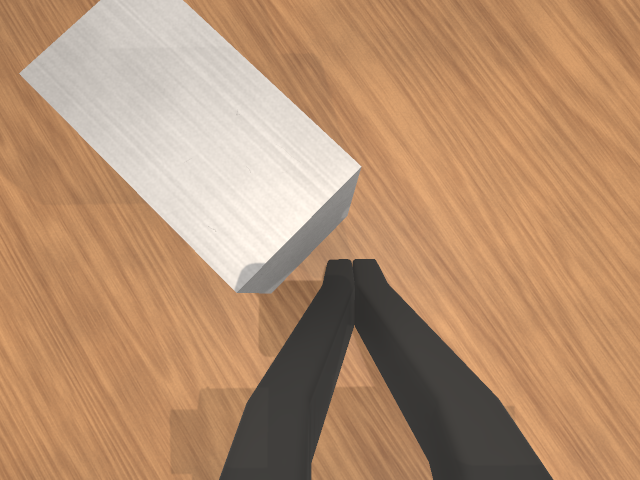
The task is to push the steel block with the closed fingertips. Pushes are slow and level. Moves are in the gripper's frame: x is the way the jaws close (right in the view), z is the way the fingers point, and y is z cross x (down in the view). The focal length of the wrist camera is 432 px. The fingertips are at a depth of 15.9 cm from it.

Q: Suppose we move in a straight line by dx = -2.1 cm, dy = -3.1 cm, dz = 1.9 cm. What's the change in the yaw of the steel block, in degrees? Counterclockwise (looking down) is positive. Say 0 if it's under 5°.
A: 17

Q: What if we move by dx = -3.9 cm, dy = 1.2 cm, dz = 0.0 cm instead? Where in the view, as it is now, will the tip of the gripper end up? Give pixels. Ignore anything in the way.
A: (247, 311)

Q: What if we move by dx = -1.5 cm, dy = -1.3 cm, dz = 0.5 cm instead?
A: (309, 244)

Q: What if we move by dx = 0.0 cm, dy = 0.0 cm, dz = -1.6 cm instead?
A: (354, 305)
